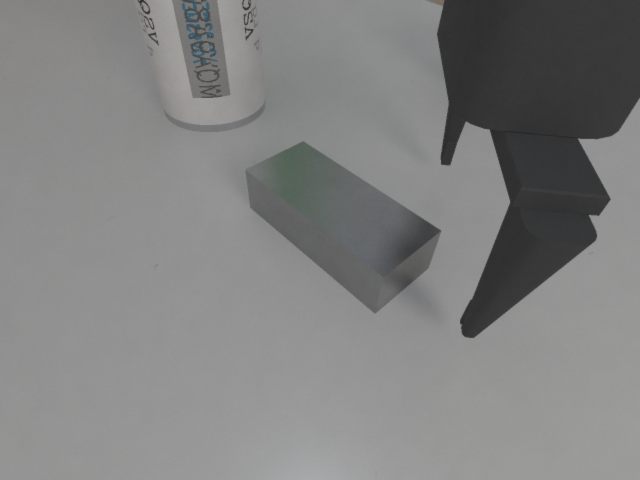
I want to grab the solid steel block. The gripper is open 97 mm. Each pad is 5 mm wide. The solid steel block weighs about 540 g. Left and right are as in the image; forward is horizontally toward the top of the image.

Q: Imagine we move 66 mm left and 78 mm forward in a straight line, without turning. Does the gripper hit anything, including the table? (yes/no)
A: yes
